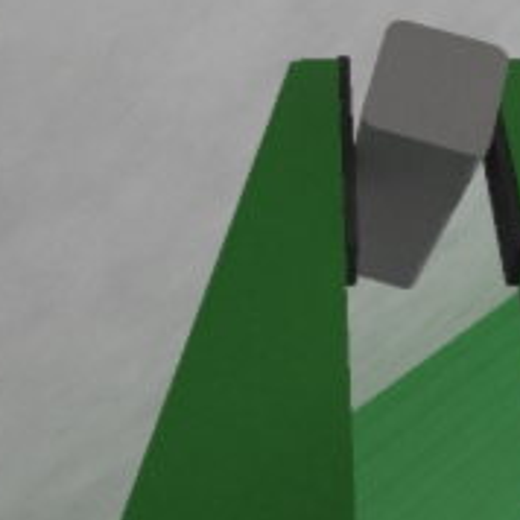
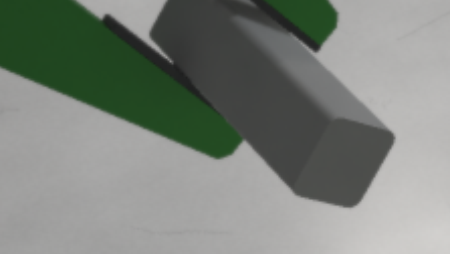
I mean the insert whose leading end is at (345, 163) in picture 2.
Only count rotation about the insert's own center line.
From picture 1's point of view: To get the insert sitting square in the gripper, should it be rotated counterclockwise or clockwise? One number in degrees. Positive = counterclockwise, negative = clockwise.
16
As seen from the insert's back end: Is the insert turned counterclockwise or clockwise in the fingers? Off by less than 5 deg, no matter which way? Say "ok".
clockwise
